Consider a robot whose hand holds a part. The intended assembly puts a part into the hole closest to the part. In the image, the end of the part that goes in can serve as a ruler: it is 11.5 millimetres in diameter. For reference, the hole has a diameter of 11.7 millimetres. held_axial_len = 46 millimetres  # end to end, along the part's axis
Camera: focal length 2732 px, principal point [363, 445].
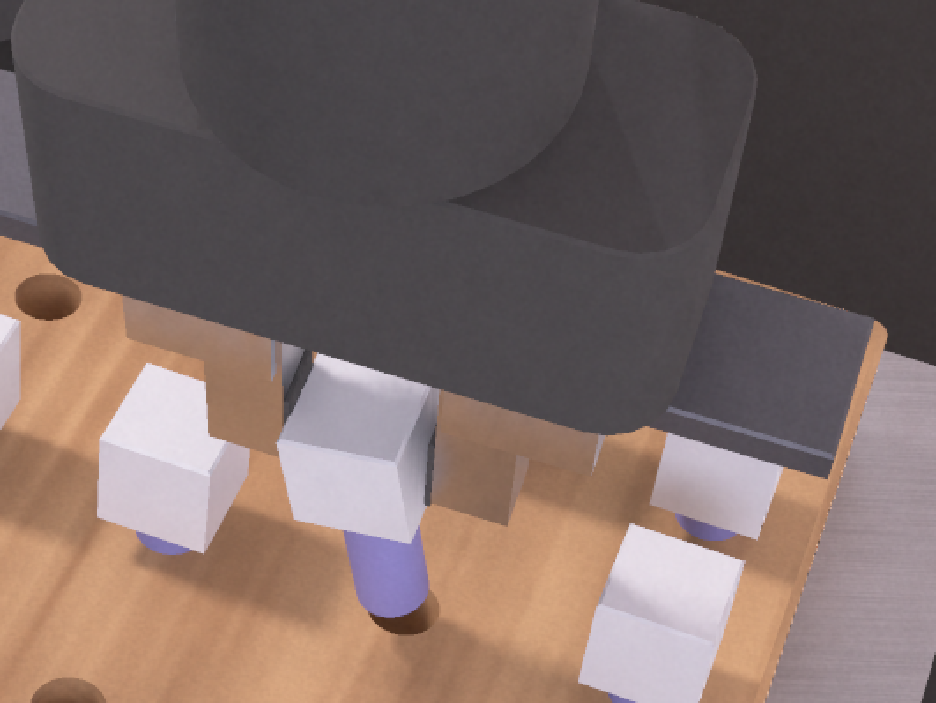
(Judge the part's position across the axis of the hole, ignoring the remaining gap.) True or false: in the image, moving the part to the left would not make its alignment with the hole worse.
False
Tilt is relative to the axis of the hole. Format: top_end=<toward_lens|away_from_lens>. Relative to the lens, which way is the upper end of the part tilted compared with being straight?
top_end=toward_lens
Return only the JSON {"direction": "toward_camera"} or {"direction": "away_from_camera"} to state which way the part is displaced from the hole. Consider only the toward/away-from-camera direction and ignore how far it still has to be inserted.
{"direction": "toward_camera"}
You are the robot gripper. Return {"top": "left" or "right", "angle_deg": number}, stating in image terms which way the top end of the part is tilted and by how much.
{"top": "left", "angle_deg": 12}
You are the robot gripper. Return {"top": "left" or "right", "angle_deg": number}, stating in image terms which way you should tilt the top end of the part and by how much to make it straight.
{"top": "right", "angle_deg": 12}
